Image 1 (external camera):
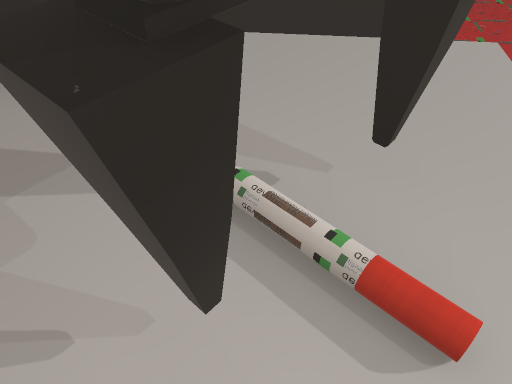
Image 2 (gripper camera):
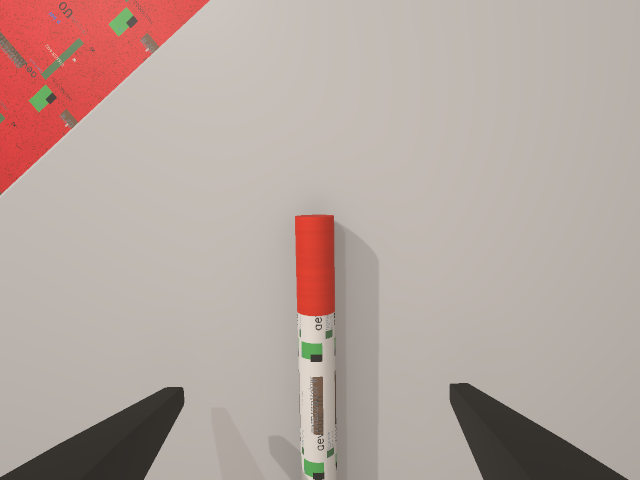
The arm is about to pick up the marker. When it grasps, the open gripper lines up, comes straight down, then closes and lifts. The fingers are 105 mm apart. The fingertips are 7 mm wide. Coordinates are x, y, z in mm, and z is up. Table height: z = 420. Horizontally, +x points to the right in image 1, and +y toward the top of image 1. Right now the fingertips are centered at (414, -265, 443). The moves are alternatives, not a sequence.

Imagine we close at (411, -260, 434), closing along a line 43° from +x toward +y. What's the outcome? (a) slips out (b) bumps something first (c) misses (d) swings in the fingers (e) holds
a

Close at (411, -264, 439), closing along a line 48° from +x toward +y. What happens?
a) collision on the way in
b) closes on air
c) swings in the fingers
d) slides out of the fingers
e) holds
b

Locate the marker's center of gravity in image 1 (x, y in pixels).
(305, 231)

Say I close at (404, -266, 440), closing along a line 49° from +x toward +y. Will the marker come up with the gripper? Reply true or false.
false

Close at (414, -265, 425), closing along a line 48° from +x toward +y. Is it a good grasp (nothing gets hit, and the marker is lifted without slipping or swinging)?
Yes.

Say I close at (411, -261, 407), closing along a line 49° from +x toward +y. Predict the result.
A finger hits the table on the way in.

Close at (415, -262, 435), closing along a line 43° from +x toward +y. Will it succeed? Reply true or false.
false

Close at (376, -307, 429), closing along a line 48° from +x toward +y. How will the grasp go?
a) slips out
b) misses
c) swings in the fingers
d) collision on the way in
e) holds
d
